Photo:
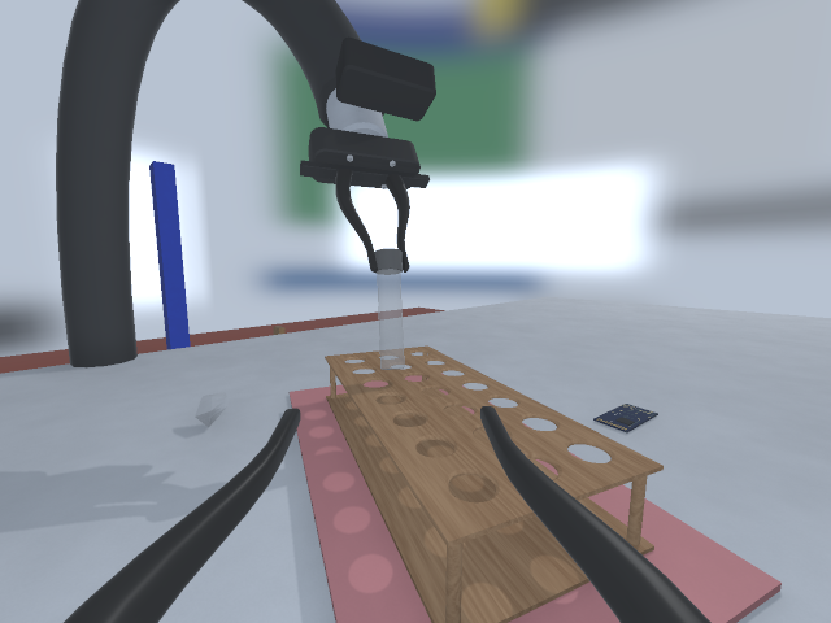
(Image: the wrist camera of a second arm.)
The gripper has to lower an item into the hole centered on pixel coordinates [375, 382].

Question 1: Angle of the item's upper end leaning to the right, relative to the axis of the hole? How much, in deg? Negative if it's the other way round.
-1.8
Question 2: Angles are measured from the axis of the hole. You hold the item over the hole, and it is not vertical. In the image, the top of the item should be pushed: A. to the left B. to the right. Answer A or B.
B
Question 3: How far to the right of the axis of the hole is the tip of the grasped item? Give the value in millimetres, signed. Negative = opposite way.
11.7
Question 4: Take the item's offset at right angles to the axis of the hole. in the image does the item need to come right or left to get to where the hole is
left
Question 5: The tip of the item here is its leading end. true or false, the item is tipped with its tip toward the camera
true
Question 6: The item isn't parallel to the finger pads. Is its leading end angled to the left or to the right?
left
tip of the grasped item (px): (392, 369)
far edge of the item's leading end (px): (392, 368)
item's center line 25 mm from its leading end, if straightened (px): (392, 333)
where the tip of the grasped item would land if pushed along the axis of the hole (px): (392, 381)
